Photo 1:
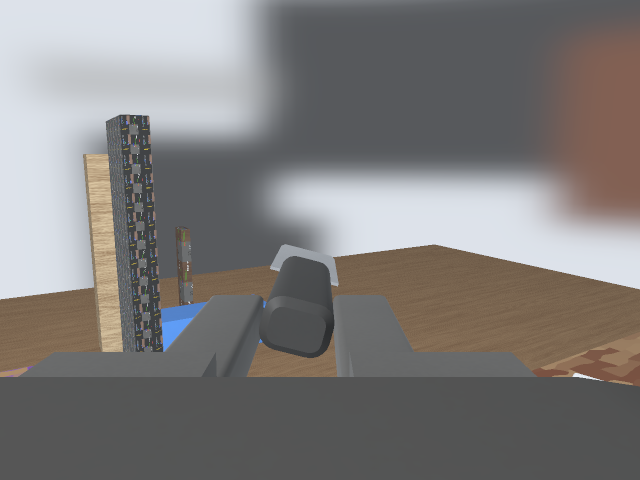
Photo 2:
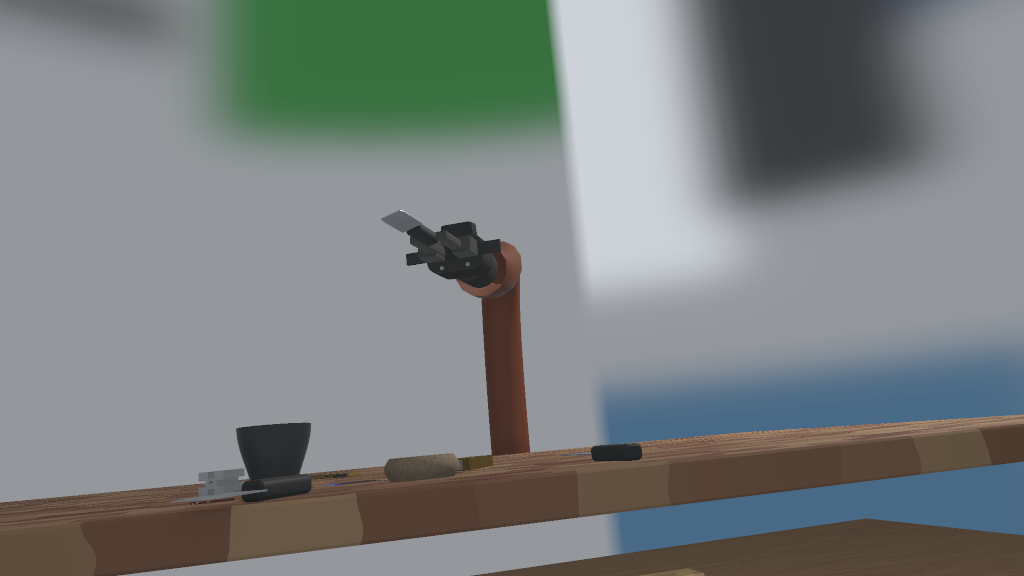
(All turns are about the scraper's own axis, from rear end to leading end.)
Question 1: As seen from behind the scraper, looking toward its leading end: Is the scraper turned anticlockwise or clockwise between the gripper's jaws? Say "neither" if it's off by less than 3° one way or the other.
clockwise
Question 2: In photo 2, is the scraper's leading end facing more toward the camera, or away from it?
toward
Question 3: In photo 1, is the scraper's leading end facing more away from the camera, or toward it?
away
